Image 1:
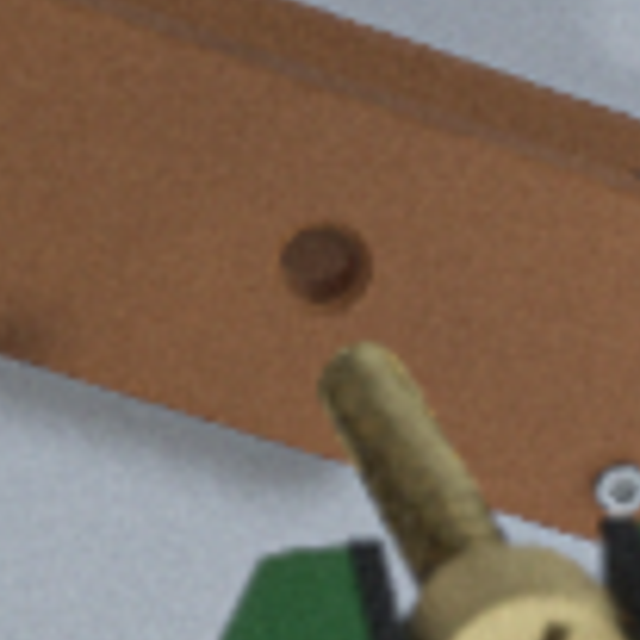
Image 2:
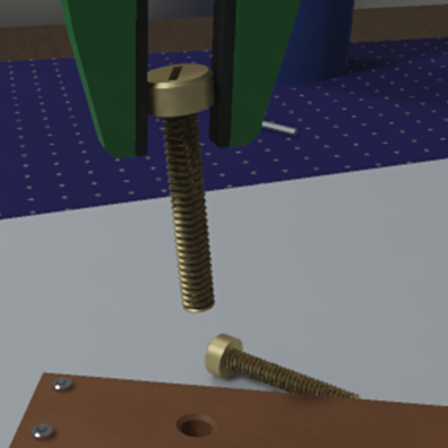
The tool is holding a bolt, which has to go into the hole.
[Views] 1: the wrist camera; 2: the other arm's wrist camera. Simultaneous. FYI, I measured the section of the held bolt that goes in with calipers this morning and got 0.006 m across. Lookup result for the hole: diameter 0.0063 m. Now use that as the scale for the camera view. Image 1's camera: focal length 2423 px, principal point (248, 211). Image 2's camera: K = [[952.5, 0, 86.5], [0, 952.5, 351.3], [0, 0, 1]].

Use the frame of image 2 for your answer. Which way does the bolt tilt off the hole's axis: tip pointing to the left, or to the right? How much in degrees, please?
Right, 7°

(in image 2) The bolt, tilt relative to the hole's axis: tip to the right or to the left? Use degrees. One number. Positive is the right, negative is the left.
7

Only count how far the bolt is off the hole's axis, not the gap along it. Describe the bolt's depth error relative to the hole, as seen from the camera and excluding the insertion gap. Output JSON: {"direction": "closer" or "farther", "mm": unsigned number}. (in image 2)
{"direction": "closer", "mm": 1}

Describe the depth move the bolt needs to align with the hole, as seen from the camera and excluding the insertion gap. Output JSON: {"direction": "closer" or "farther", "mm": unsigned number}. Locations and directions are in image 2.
{"direction": "farther", "mm": 1}

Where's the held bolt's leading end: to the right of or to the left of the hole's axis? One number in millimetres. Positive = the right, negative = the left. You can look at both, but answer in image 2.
0

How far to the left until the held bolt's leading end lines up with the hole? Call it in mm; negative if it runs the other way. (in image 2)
0

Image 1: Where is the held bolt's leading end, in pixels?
(360, 383)

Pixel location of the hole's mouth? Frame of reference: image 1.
(320, 268)

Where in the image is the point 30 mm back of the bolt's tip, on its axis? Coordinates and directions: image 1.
(475, 589)

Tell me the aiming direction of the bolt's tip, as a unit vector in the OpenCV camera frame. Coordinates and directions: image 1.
[-0.16, -0.30, 0.94]

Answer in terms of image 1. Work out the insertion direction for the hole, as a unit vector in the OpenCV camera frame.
[-0.05, -0.29, 0.96]

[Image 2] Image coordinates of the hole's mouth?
(196, 425)

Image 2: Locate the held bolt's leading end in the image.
(198, 305)

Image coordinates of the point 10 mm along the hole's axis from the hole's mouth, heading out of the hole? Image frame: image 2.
(198, 381)

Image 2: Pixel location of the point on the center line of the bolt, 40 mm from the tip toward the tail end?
(176, 80)

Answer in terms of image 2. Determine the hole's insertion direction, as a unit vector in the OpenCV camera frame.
[0.03, 0.86, 0.51]

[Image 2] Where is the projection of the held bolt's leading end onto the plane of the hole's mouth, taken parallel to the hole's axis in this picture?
(194, 427)

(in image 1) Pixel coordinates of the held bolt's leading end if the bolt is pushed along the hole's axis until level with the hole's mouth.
(329, 258)
